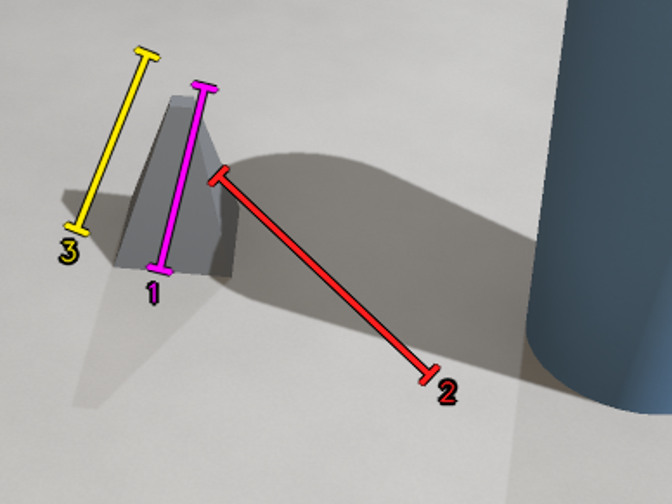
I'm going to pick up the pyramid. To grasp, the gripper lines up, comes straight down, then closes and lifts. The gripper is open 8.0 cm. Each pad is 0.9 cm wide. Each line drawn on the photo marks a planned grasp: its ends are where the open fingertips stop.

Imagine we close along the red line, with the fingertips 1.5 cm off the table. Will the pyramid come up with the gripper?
No.
